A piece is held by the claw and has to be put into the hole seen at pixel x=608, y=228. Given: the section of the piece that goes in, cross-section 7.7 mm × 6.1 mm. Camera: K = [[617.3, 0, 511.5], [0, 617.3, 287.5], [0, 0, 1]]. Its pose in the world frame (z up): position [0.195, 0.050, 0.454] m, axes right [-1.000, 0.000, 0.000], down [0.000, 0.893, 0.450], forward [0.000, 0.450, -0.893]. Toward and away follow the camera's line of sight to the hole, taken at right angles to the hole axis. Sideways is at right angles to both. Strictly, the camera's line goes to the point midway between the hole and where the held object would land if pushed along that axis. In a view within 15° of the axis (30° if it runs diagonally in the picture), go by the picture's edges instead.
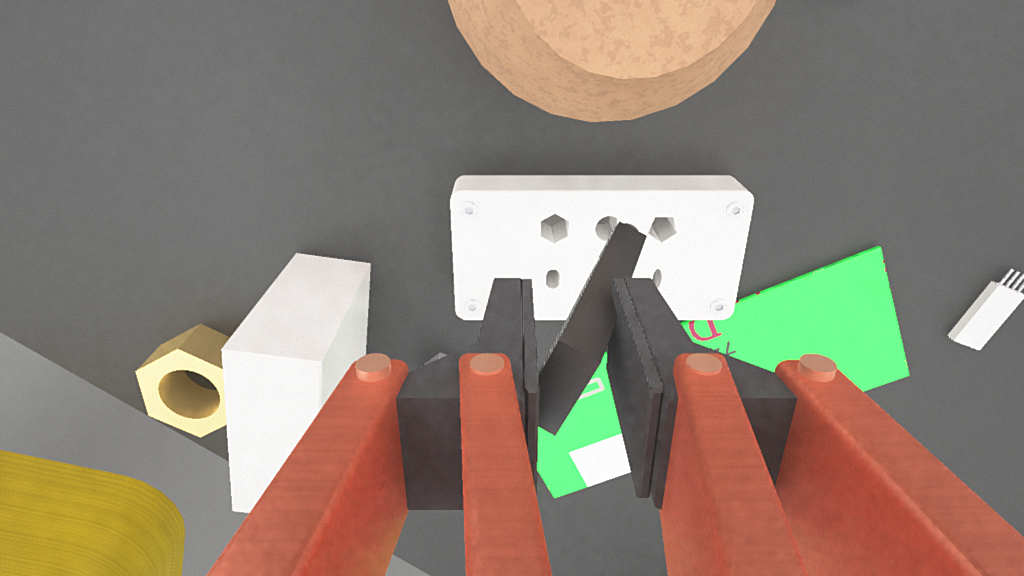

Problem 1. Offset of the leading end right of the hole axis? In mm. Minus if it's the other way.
3.5
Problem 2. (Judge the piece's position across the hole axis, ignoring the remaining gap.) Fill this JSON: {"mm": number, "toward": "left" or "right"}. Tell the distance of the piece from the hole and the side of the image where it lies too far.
{"mm": 3.5, "toward": "right"}
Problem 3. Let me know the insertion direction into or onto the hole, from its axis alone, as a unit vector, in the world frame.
[0.00, 0.00, -1.00]
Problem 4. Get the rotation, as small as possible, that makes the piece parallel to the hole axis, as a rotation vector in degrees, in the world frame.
[-1, -18, 0]
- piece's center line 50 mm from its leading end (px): (585, 326)
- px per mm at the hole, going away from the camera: 3.1
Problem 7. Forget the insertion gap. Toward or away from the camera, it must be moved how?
Away from the camera
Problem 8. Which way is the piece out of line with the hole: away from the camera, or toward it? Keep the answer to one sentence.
It is out of line toward the camera.
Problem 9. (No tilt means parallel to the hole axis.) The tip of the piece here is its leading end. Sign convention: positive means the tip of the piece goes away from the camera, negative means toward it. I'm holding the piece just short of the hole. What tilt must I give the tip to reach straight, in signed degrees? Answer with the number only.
-9
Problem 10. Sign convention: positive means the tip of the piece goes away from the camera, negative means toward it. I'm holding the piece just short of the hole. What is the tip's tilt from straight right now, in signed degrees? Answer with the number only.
9
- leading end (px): (625, 236)
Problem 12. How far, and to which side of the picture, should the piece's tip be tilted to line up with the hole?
16° to the left
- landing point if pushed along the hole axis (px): (612, 205)
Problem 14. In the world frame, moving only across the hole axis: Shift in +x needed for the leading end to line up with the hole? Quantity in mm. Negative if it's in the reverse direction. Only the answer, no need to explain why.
0.5
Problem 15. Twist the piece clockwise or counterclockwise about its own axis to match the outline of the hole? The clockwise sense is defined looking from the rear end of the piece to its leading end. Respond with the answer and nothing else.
counterclockwise
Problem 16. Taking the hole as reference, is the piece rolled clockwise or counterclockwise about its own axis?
clockwise
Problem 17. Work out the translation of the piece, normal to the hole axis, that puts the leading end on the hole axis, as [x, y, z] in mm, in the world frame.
[0.5, 7.3, 0.0]
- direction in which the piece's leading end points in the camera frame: [0.31, -0.41, 0.86]
